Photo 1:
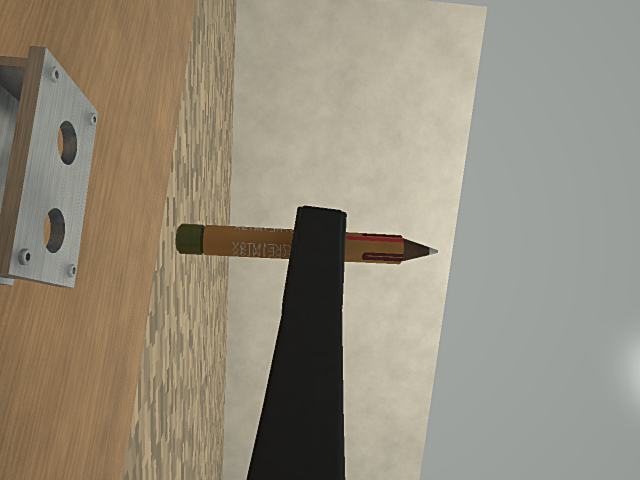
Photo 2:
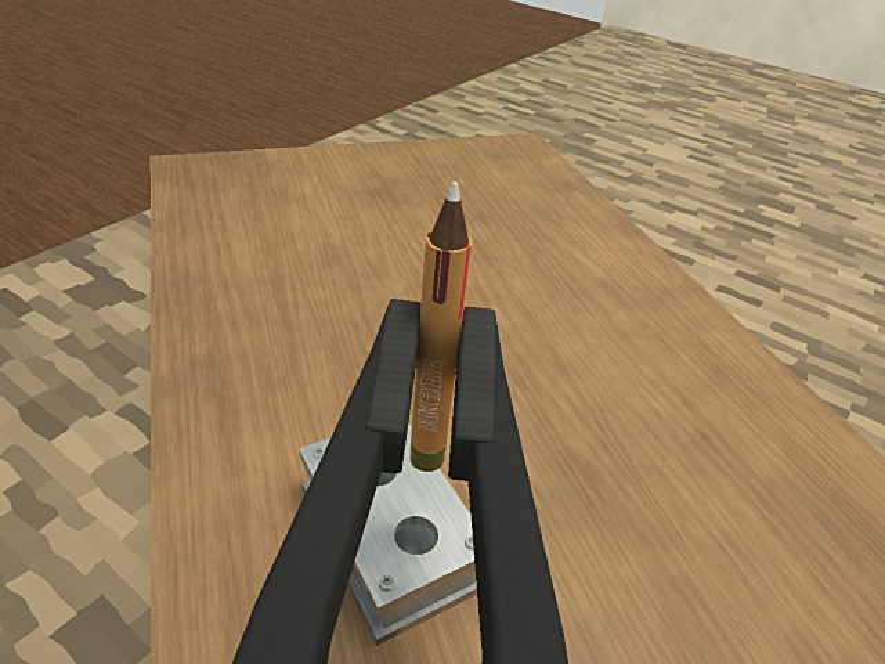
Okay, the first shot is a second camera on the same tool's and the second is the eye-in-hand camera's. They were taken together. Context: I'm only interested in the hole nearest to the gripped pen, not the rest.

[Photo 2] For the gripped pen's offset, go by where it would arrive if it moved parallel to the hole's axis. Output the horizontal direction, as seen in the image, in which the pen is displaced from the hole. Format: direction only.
right
